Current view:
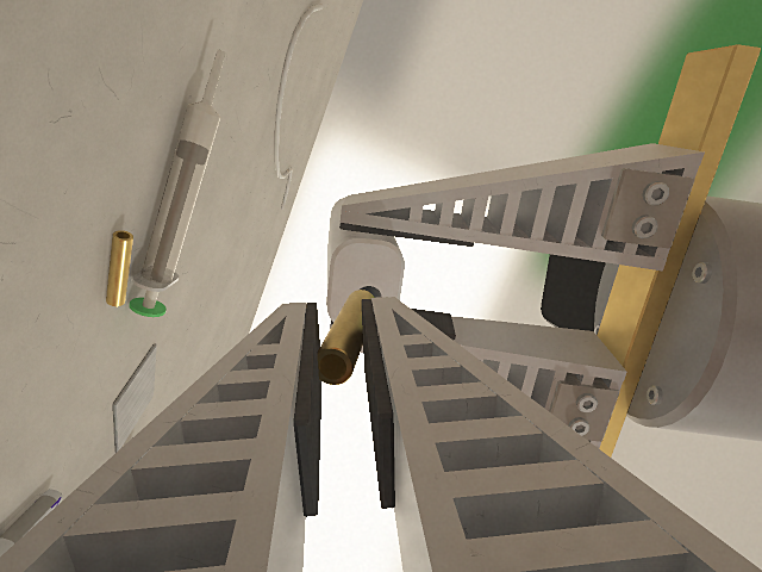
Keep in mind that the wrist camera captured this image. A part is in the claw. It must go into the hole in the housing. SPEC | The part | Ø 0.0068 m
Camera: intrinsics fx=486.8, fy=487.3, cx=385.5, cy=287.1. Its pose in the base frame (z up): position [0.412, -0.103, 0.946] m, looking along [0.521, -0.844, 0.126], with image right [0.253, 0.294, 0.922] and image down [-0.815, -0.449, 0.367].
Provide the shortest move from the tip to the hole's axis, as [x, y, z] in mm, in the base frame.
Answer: [-2.0, -3.1, 4.2]
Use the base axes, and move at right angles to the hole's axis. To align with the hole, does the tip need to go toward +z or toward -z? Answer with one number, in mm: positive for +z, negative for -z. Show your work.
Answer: Move to the right ≈ 1.8 mm, along [0.41, 0.32, 0.85]
Move further from the camera ≈ 5.3 mm, along [-0.51, -0.69, 0.51]
z: 1.8 × 0.85 + 5.3 × 0.51 = 4.2 mm
Answer: 4.2
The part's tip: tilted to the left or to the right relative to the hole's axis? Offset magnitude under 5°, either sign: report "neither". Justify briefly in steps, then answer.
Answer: Tip at [361, 304]
30 mm back along its center line: [334, 362]
If it were straight, that would be at [372, 376]
The difference has a component of 34.1 px to the left
At about 6.01 px/mm, that's 34.1 / 6.01 = 5.7 mm
Its rear end leans asin(5.7 / 30) = 11° that way, so its tip points to the right
Answer: right
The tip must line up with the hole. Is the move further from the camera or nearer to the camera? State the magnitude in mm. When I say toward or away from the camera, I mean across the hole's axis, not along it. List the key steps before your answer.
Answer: Tip at [361, 304], hole at [368, 298]
Gap along the axis ≈ 14.7 mm
Pushed straight in, it lands at [358, 280]
Its miss has a component of 19.3 px nearer to the camera
Scale that way ≈ 3.63 px/mm
Offset = 19.3 / 3.63 = 5.3 mm
Answer: further, 5.3 mm
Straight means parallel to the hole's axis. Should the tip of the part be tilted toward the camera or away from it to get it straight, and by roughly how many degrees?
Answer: Toward the camera, 7°
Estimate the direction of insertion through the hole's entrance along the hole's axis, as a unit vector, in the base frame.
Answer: [0.76, -0.64, -0.12]
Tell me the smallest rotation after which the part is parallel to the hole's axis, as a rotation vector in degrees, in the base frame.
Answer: [8, 10, 0]
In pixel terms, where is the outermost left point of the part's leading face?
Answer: [346, 305]
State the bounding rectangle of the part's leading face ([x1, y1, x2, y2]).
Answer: [346, 289, 376, 318]
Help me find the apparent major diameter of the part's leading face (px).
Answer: 30 px
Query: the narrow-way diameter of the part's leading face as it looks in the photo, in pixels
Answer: 28 px
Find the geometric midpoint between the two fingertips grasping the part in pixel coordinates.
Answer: [341, 335]
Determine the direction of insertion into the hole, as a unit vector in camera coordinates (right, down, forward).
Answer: [-0.10, -0.37, 0.92]
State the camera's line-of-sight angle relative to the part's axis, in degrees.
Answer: 21°
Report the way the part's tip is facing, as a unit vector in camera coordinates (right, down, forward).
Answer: [0.10, -0.29, 0.95]
